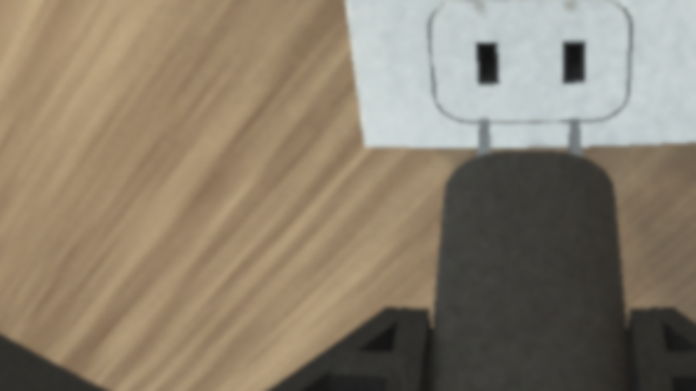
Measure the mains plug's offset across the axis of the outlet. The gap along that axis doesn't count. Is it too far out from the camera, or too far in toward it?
Too far out from the camera, 5.8 mm.
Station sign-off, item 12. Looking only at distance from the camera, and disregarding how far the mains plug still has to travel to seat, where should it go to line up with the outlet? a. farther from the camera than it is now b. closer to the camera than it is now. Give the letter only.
b
